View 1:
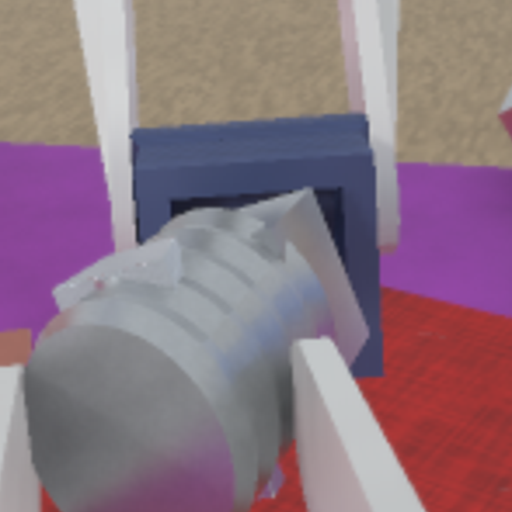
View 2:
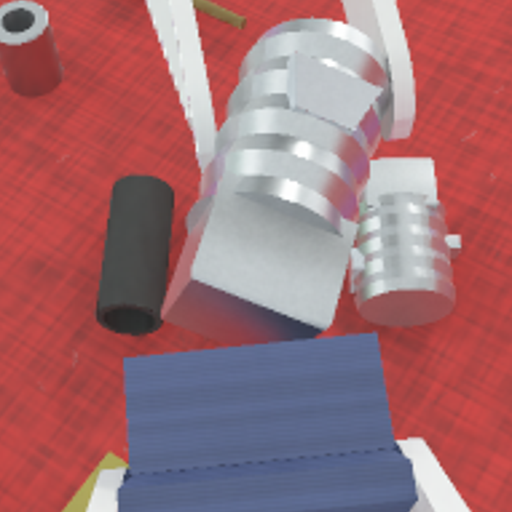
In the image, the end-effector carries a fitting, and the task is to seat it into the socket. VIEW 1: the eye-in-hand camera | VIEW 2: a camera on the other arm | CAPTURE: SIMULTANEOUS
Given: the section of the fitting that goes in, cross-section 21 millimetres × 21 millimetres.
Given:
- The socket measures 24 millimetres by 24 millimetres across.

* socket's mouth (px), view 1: (261, 275)
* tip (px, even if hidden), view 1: (271, 277)
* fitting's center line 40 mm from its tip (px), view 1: (151, 415)
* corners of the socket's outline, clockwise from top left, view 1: (169, 199), (342, 187), (350, 349), (182, 359)
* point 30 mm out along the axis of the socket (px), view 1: (273, 355)
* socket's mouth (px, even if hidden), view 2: (252, 380)
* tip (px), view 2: (238, 324)
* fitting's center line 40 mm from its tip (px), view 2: (307, 107)
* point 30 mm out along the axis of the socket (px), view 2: (232, 198)
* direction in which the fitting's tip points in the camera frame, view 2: [-0.29, 0.88, -0.37]
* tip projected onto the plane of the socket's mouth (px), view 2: (244, 376)
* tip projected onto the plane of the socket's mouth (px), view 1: (268, 259)

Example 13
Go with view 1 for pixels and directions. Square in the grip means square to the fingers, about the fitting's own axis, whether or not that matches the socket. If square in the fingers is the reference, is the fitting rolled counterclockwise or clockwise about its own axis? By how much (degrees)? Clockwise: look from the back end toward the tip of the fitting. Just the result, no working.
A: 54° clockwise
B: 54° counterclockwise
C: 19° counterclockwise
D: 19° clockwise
C

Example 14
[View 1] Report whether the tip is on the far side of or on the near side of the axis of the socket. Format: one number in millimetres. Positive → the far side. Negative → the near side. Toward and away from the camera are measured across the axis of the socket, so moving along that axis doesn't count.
-2.2

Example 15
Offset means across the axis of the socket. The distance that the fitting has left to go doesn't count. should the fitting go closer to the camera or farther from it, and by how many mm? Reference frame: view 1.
farther from the camera, 2.2 mm

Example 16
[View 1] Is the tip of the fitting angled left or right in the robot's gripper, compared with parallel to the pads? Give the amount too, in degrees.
right, 26°

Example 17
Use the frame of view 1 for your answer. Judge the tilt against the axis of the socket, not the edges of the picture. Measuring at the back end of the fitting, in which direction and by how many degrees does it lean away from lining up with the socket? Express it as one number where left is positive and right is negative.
+22°

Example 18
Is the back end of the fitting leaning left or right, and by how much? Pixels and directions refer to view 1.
Left, 22°

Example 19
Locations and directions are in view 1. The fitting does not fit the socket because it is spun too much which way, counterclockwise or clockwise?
counterclockwise

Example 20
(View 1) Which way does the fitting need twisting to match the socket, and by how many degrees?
Clockwise, 19°

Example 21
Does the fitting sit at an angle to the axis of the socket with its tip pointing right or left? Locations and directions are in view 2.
left

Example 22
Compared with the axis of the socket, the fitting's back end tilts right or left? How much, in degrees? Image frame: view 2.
right, 22°
